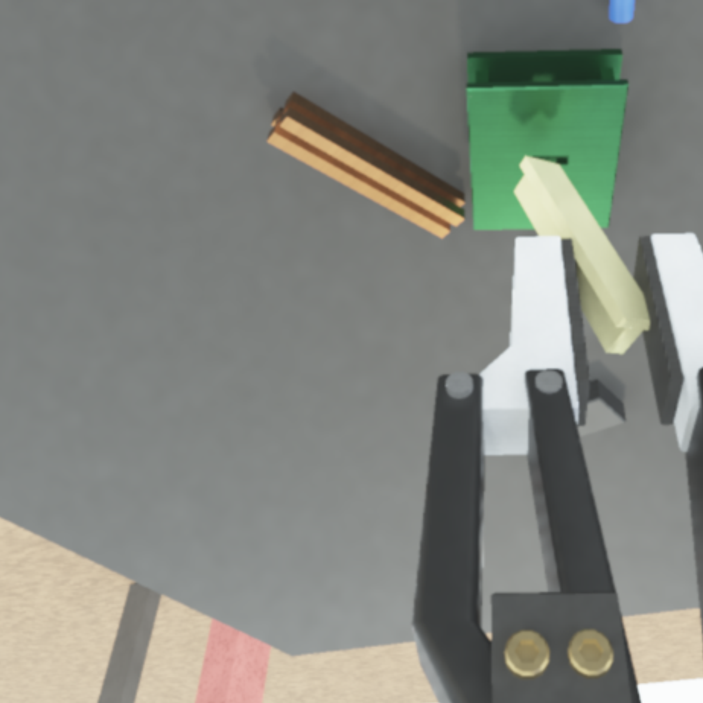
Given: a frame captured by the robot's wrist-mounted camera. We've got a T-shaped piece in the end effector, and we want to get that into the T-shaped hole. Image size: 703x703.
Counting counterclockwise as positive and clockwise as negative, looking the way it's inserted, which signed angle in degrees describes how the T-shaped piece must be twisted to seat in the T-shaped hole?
32°
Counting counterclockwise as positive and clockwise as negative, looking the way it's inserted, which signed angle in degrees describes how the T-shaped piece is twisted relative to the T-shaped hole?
-32°
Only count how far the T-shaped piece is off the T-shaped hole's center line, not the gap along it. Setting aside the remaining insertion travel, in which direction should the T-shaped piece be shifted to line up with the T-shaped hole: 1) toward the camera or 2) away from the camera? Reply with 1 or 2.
2
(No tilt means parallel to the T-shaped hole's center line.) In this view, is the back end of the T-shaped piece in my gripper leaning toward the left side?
No
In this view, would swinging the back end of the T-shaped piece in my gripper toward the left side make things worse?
No
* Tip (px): (530, 175)
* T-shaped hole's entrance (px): (546, 171)
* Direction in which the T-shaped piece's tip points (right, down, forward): [-0.34, -0.70, 0.63]
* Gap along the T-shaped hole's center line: 8.1 mm
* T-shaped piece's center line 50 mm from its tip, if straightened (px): (542, 350)
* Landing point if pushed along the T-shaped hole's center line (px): (529, 152)
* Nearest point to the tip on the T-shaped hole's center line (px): (548, 194)
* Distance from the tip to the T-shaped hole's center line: 7.8 mm
